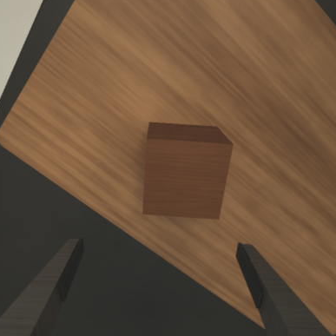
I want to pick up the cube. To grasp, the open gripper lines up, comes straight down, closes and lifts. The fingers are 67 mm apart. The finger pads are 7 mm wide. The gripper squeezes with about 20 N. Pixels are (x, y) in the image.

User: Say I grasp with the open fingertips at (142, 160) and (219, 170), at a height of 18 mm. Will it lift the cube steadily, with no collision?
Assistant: Yes.
